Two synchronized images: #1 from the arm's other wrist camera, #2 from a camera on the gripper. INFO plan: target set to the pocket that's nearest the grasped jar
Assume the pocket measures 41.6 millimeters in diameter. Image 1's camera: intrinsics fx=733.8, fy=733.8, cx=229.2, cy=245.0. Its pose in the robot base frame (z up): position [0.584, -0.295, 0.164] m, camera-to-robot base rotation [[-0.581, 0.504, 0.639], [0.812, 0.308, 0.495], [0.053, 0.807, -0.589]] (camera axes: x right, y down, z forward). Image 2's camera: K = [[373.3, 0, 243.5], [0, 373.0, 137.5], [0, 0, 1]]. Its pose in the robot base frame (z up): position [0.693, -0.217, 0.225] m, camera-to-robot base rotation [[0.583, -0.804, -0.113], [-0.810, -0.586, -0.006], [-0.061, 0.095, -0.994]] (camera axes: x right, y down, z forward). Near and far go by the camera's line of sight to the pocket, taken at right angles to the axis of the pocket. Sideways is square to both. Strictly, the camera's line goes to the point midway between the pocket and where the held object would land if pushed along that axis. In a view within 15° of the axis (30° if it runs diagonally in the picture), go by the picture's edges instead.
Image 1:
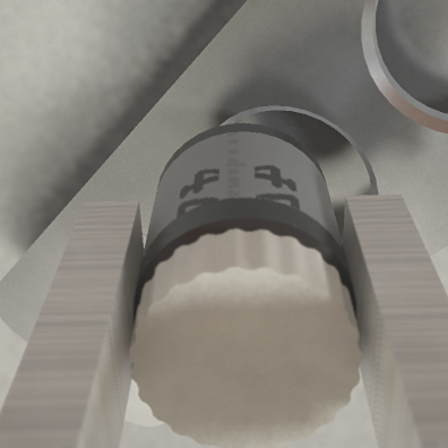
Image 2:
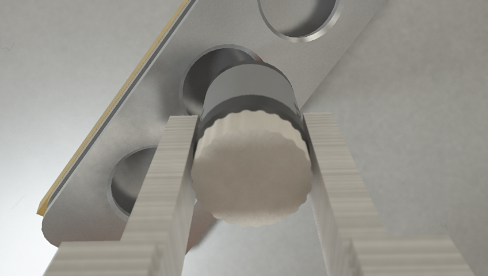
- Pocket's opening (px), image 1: (285,191)
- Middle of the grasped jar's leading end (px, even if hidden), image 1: (242,201)
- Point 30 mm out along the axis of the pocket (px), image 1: (248,262)
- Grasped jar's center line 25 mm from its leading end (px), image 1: (243,254)
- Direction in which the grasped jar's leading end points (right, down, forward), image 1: [0.00, -0.50, 0.87]
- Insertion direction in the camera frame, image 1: [0.32, -0.57, 0.76]
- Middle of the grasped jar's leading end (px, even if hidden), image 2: (250,101)
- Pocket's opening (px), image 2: (227,93)
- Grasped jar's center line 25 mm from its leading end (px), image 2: (250,127)
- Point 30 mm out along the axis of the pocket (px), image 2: (247,112)
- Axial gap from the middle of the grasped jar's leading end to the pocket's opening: 10.1 mm
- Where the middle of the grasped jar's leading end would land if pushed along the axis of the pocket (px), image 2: (243,95)
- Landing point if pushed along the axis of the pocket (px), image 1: (254,179)

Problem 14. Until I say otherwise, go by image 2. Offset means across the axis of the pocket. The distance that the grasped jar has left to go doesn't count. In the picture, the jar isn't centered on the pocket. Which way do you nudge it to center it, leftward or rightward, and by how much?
Leftward, 7.9 mm

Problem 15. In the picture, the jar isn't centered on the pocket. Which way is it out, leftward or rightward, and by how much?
Rightward, 7.9 mm

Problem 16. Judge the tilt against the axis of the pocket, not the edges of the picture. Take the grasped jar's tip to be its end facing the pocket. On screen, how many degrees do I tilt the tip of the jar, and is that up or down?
7.0°, down

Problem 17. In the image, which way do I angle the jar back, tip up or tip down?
Tip down

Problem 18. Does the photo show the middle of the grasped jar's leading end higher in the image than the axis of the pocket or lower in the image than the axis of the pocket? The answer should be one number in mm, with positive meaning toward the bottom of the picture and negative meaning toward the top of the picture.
1.8

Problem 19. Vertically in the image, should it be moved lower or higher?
Higher

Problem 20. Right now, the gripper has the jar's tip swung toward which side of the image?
Right

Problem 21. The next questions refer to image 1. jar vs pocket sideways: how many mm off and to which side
8.0 mm, left
